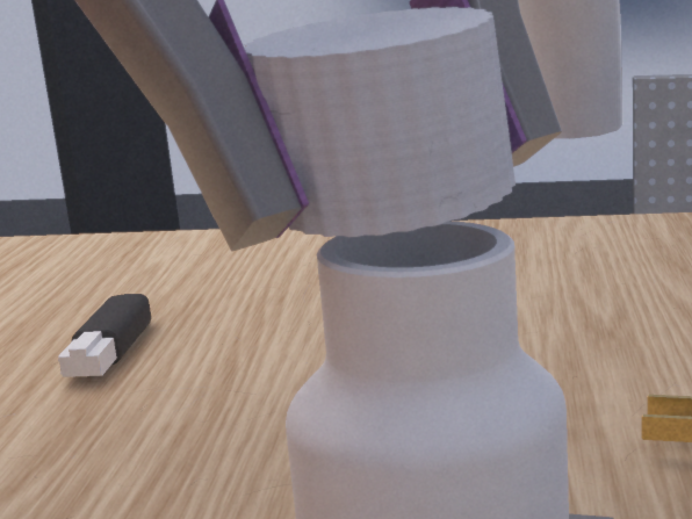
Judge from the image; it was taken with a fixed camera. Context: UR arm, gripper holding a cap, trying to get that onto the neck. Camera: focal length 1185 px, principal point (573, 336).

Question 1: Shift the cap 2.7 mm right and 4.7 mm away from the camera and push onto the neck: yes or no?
No. That move goes the wrong way. Tilt the cap's top 5.6 degrees right and 2.7 degrees away from the camera, pivoting on its bottom. Shift the cap 2.7 mm right and 4.7 mm toward the camera. Then guide it straight on.
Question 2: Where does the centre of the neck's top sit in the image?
(416, 244)
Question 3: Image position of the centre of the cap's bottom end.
(397, 196)
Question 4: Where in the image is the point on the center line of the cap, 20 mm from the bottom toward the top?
(378, 88)
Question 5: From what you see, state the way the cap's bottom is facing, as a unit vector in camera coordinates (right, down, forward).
[0.11, 0.91, 0.40]
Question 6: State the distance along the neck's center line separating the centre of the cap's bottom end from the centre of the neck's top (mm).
7.8
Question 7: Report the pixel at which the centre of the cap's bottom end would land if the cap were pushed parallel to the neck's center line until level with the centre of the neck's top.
(400, 238)
